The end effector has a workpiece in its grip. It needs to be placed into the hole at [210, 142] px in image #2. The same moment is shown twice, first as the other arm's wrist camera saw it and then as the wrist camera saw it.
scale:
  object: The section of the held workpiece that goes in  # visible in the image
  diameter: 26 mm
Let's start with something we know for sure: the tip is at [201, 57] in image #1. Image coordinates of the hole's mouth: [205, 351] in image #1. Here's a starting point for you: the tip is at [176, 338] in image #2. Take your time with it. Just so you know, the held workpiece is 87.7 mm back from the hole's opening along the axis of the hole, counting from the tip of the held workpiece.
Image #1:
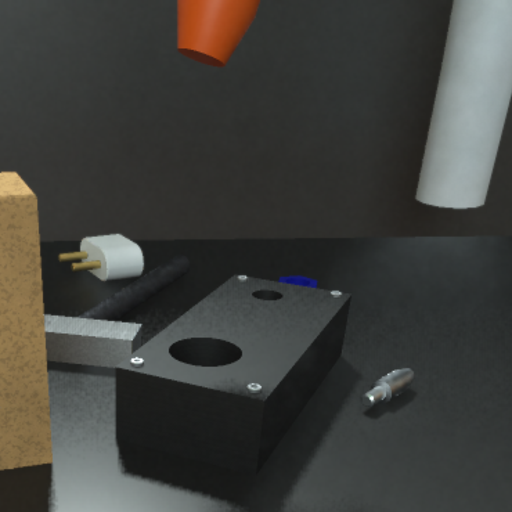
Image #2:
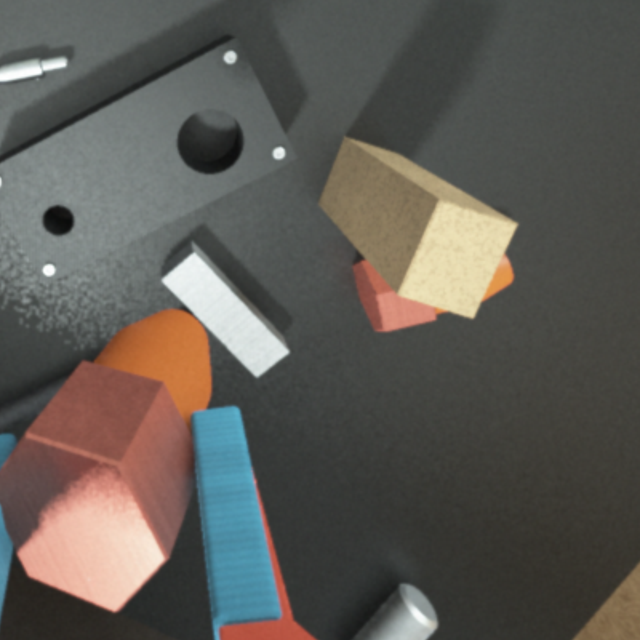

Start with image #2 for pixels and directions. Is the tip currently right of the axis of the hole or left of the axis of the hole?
left

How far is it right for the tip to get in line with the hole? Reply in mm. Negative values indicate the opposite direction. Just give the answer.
+23.6

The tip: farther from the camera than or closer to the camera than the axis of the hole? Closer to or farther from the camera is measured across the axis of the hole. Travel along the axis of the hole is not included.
farther

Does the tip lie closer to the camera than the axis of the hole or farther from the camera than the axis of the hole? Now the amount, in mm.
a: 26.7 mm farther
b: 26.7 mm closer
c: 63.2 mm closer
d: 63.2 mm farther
a

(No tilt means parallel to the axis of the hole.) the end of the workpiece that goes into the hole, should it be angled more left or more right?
left
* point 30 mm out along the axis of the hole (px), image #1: [211, 266]
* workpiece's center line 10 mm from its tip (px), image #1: [211, 23]
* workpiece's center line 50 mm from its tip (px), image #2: [91, 488]
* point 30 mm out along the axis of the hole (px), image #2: [219, 161]
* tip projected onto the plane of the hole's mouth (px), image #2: [166, 218]
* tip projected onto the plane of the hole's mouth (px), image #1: [188, 315]

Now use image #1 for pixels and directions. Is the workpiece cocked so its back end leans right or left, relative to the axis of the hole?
right

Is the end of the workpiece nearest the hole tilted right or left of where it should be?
left

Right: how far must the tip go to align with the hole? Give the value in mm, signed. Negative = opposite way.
+7.2

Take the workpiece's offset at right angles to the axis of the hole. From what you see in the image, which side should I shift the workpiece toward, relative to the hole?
The right
